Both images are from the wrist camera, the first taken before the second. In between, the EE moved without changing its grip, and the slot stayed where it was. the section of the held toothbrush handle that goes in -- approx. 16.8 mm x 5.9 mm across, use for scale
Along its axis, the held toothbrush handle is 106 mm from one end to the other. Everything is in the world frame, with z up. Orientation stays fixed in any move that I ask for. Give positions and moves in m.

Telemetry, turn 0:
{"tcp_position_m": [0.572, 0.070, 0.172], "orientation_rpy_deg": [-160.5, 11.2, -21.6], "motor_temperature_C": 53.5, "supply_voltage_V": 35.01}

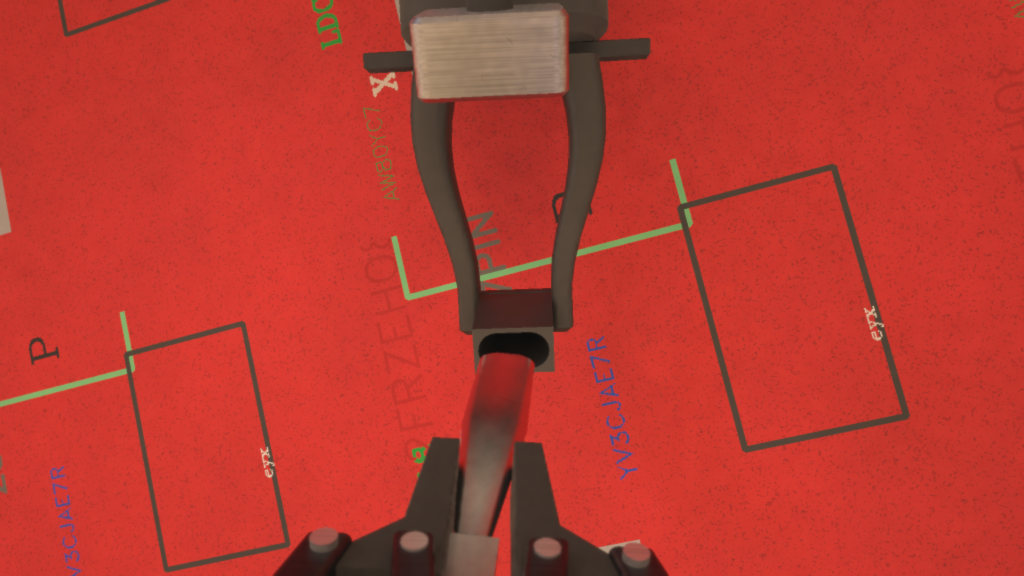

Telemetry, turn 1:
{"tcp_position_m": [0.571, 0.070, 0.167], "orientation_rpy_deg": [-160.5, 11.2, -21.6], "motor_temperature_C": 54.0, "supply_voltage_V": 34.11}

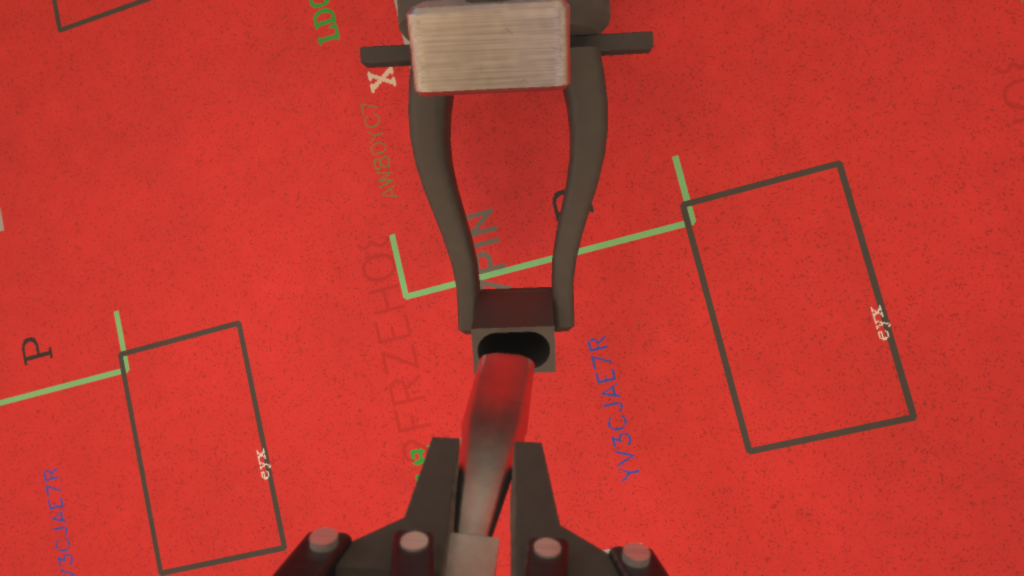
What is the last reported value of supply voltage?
34.11 V

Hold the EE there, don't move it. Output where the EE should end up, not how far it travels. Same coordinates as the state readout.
[0.571, 0.070, 0.167]

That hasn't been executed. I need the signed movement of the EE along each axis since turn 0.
[-0.001, 0.000, -0.005]
